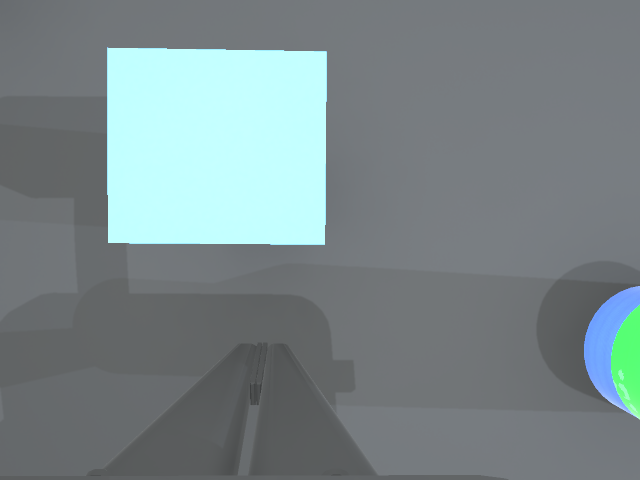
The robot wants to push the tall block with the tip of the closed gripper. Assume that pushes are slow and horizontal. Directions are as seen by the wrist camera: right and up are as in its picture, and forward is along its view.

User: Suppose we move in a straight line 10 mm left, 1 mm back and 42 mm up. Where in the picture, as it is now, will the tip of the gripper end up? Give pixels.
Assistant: (228, 206)

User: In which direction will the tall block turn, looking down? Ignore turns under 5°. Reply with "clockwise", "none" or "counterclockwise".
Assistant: clockwise
